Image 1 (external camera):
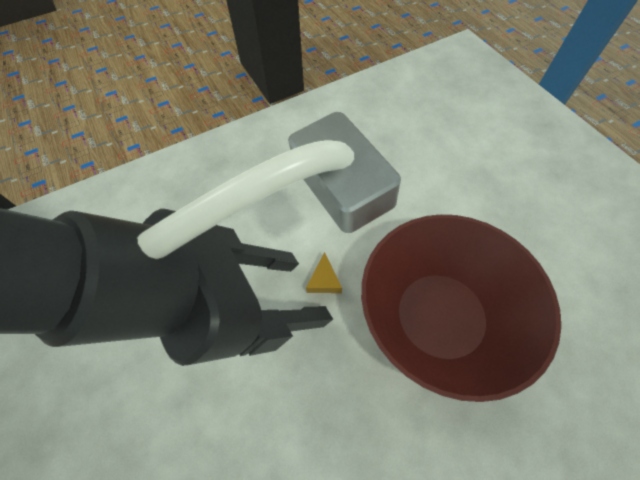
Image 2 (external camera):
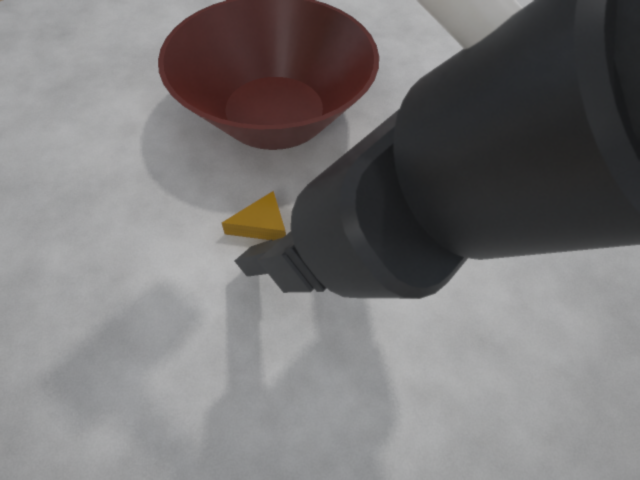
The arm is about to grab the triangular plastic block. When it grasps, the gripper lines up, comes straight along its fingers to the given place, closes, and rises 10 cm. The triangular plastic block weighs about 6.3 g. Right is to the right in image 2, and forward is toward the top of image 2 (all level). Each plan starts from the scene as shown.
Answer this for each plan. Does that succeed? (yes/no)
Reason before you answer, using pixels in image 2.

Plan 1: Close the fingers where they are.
Open fingertips: [257, 253] and [310, 207]
Their height above the table: 11 mm
Way in: clear.
The fingers overlap it by 2 mm from their tips.
They meet a corner or a slope.
That's too steep for friction to hold.
Answer: no

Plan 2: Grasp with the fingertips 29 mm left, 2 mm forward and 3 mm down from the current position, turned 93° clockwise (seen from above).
Open fingertips: [213, 208] and [261, 253]
Their height above the table: 8 mm
Way in: clear.
The fingers overlap it by 7 mm from their tips.
Width at the pads: 10 mm
Once gripped, the pads press on it about 25° from head-on.
Weight: about 6.3 g
Center of mass: [261, 220]
The pads can hold that.
Answer: yes
